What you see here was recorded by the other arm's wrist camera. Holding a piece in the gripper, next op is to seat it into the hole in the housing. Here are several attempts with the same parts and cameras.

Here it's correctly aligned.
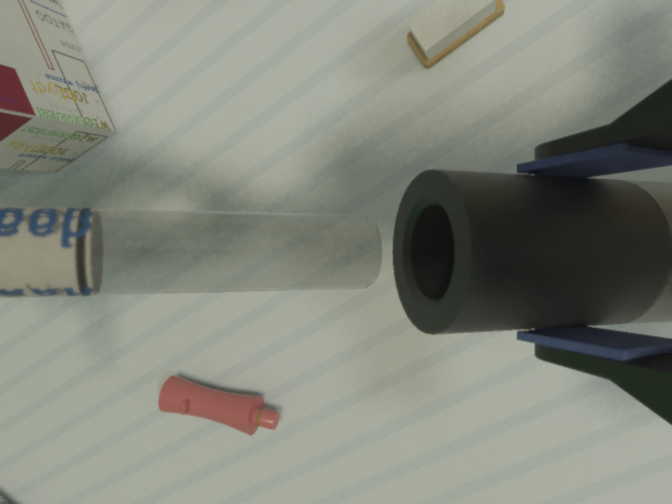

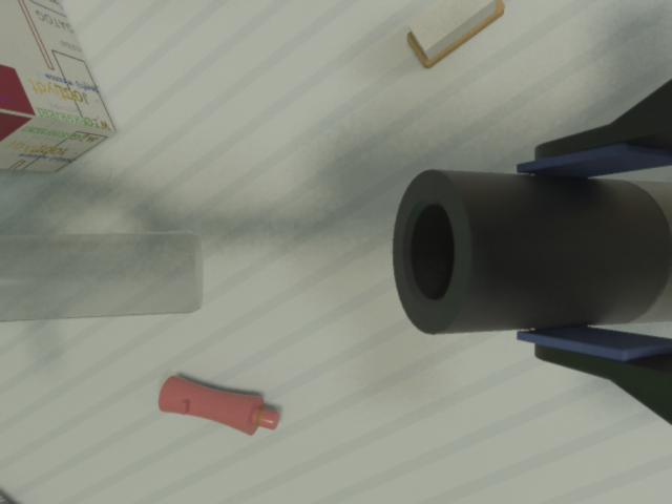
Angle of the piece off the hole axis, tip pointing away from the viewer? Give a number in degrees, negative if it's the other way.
-8

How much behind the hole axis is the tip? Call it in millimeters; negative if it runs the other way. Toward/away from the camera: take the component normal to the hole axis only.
0

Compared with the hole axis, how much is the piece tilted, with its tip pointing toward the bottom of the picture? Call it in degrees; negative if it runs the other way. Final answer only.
-2

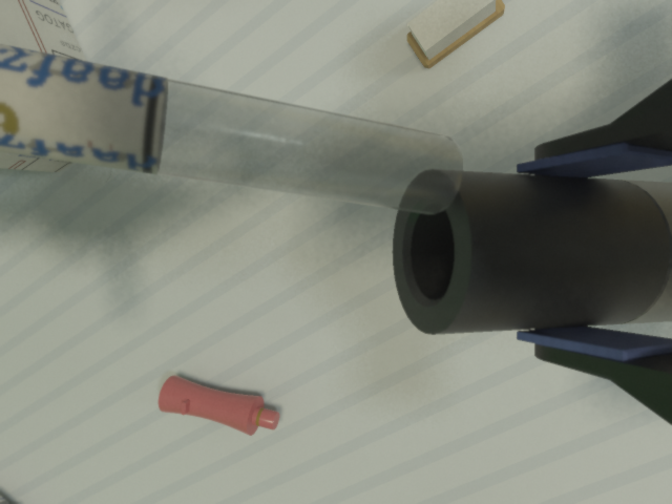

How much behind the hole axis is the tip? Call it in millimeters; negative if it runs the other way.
-7

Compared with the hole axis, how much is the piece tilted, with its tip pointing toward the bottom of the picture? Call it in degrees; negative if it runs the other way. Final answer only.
6

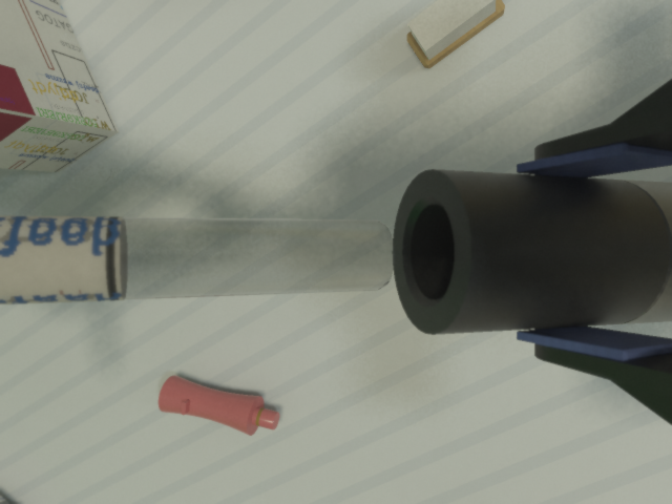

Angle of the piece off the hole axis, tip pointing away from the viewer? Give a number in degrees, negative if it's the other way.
0

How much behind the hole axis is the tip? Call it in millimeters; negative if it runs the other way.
2

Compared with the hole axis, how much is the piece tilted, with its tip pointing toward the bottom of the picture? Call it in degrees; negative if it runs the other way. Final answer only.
-1

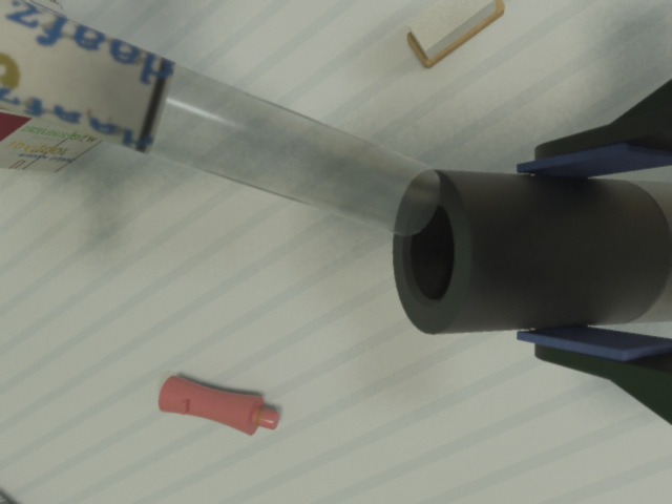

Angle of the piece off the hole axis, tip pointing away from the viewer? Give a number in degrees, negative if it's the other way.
7

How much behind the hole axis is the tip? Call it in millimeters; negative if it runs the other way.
-3

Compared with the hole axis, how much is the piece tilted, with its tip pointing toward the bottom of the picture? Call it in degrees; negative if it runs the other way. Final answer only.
15

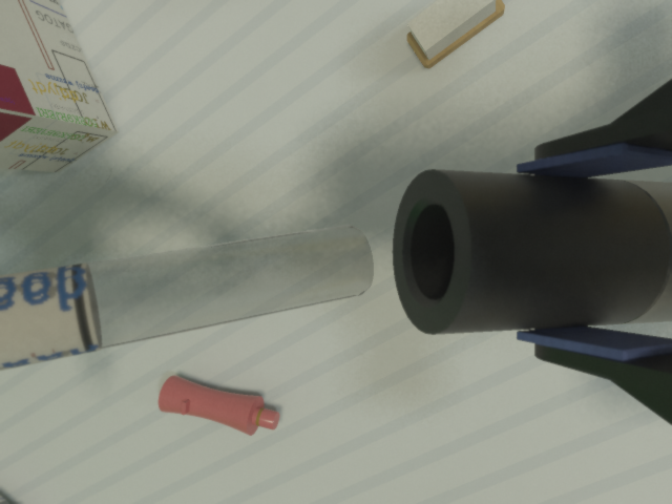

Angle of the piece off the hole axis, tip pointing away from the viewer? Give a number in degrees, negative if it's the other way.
4

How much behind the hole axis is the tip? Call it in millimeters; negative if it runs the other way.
2

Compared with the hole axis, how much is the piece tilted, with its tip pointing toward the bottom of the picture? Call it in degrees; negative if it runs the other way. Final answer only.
-9

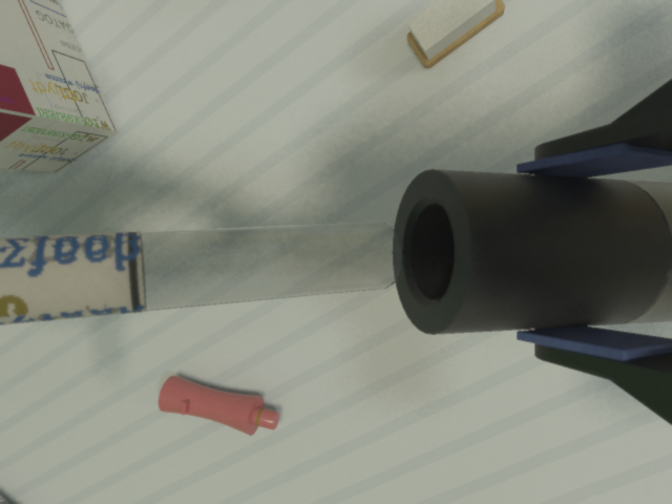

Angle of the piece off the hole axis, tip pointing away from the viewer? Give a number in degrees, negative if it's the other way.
2

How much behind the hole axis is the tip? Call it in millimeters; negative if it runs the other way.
5

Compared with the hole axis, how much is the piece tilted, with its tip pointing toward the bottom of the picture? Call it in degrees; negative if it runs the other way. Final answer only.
-3

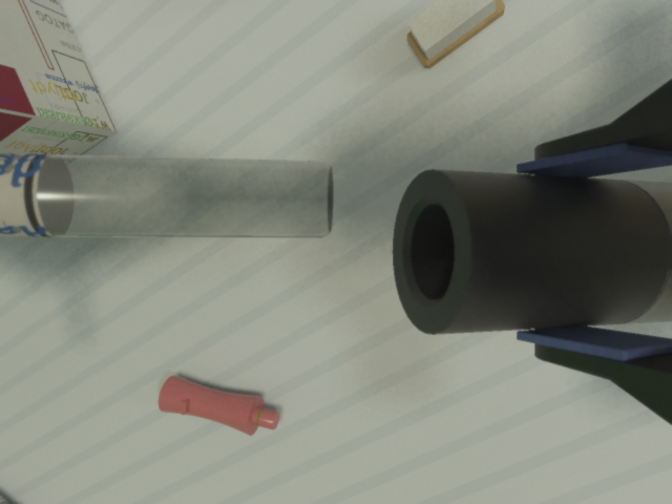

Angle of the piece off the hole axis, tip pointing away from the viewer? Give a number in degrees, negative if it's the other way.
-12

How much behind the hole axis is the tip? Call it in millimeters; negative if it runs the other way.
-1
